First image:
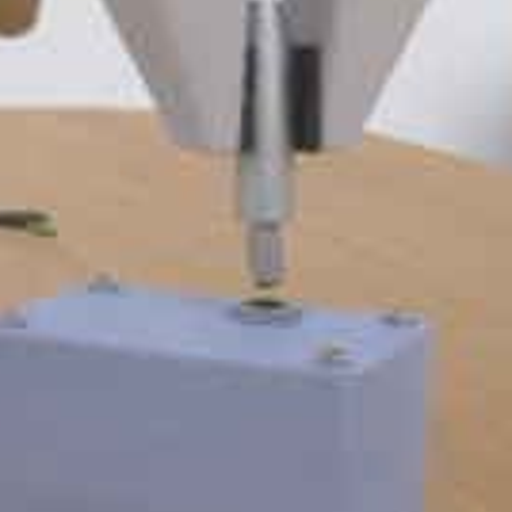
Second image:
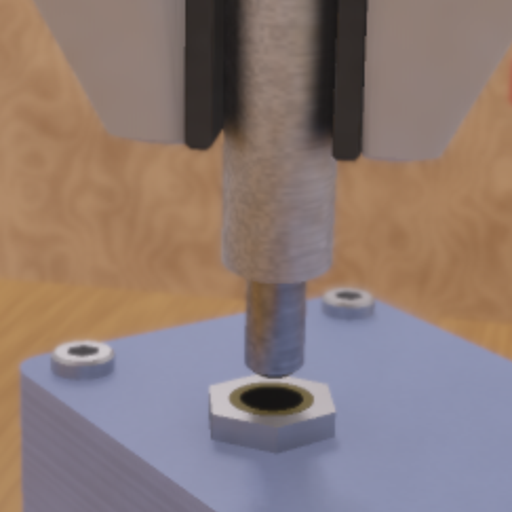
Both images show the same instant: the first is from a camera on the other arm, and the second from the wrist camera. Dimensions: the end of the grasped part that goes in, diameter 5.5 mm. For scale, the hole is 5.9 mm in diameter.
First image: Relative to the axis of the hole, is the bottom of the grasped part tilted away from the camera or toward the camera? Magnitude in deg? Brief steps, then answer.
If it were straight, the grasped part would be seen about 79° from end-on
It's seen about 85° from end-on
Its rear end leans 85 - 79 = 6° away from the camera, so its bottom points toward the camera
Final answer: 6° toward
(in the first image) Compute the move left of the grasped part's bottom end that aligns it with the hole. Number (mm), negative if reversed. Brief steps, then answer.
Bottom at (266, 286), hole at (265, 304)
Gap along the axis ≈ 3.0 mm
Pushed straight in, it lands at (265, 304)
Its miss has a component of 0.6 px left
Scale that way ≈ 5.96 px/mm
Offset = 0.6 / 5.96 = 0.1 mm
Final answer: -0.1
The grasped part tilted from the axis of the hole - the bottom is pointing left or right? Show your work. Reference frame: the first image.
Bottom at (266, 286)
30 mm back along its center line: (263, 108)
If it were straight, that would be at (273, 109)
The difference has a component of 10.5 px left
At about 6.0 px/mm, that's 10.5 / 6.0 = 1.8 mm
Its rear end leans asin(1.8 / 30) = 3° that way, so its bottom points right
Final answer: Right
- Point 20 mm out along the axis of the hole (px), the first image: (270, 186)
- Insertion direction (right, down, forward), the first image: [-0.05, 0.99, 0.10]
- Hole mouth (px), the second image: (271, 398)
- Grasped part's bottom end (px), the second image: (274, 368)
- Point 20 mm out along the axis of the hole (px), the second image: (279, 190)
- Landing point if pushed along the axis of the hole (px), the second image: (272, 398)
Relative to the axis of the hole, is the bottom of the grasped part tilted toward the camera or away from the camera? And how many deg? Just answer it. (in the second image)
7° away
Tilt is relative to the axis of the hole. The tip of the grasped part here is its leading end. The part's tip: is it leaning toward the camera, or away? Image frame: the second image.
away
